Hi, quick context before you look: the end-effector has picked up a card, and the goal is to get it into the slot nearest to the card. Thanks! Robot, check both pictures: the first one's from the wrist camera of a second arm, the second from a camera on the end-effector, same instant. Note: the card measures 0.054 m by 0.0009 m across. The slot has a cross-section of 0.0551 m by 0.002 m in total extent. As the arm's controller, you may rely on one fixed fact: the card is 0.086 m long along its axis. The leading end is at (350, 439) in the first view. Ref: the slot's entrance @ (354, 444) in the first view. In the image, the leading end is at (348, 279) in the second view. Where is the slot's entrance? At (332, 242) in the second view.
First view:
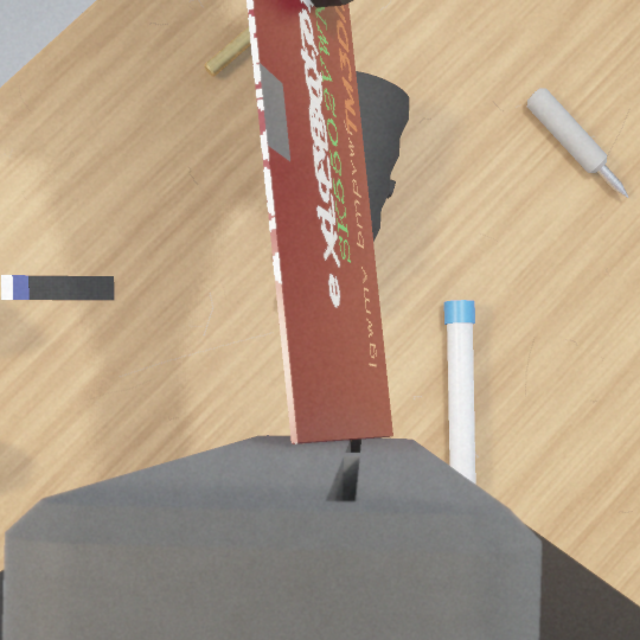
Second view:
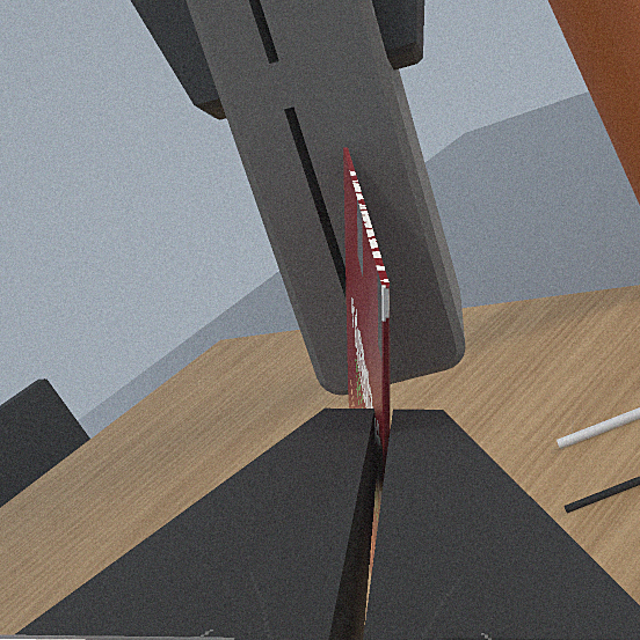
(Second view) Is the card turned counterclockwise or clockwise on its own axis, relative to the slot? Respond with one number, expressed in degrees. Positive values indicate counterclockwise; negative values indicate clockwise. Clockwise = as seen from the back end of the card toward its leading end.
-16

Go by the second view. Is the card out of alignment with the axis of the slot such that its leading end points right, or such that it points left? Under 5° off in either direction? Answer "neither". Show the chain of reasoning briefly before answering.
Leading end at (348, 279)
50 mm back along its center line: (365, 378)
If it were straight, that would be at (322, 377)
The difference has a component of 41.7 px right
At about 6.43 px/mm, that's 41.7 / 6.43 = 6.5 mm
Its back end leans asin(6.5 / 50) = 7° that way, so its leading end points left
Final answer: left

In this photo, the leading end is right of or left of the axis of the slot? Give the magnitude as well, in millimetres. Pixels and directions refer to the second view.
5.3 mm right

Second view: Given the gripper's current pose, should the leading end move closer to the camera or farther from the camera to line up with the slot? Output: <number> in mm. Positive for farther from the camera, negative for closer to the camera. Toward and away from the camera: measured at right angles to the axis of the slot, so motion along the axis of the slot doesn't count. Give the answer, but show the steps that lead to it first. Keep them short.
The second view: leading end at (348, 279), slot at (332, 242)
The first view: leading end at (350, 439), slot at (354, 444)
Let g be the gap along the axis, d the offset away from the second view's camera, and s the offset to the right in the second view
s ≈ 5.3 mm
In the second view it looks 6.1 mm out along the axis: 0.28 g + 0.96 d - 0.05 s = 6.1
In the first view it looks 0.7 mm out along the axis: 1.0 g + 0.03 d + 0.02 s = 0.7
Solving: g = 0.4 mm, d = 6.5 mm
Final answer: -6.5

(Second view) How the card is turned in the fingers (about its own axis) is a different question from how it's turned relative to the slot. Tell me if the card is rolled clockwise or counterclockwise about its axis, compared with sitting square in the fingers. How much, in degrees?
0°
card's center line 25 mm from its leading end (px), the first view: (335, 291)
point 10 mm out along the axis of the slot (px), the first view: (356, 381)
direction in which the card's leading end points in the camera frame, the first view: [0.10, 0.99, -0.02]
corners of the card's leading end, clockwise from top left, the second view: (343, 154), (347, 154), (352, 393), (348, 393)
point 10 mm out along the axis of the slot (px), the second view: (327, 256)
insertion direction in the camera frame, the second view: [0.00, -0.36, 0.93]
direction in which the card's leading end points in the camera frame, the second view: [-0.13, -0.37, 0.92]
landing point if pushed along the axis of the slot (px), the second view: (348, 279)
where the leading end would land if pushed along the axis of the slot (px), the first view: (350, 442)

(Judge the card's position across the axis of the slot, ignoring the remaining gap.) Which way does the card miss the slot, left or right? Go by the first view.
left
